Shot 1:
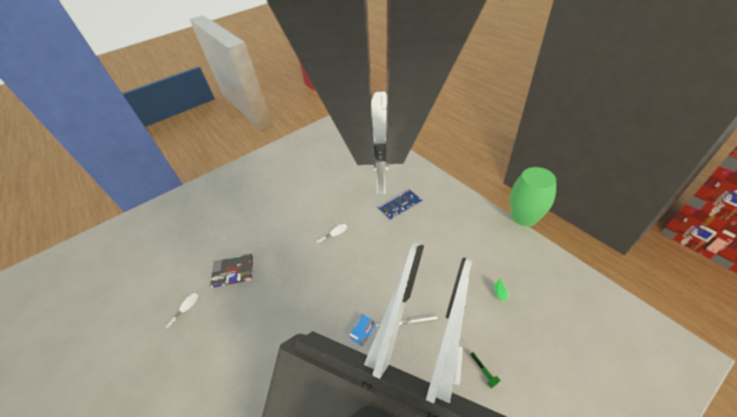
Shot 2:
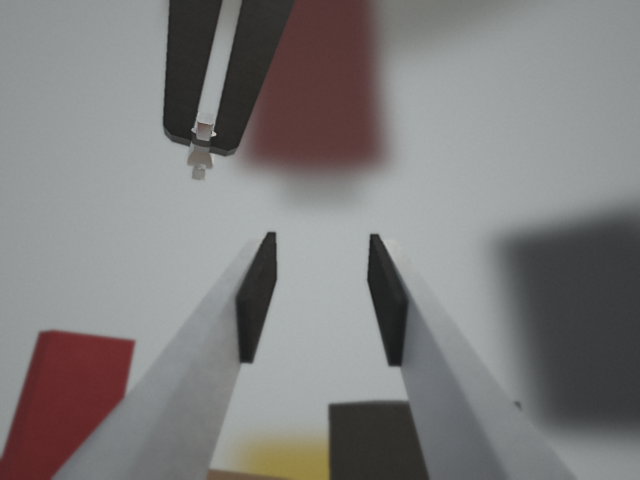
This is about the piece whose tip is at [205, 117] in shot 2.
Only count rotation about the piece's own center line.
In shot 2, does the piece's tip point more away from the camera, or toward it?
toward
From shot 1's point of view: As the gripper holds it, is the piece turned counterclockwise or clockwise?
counterclockwise
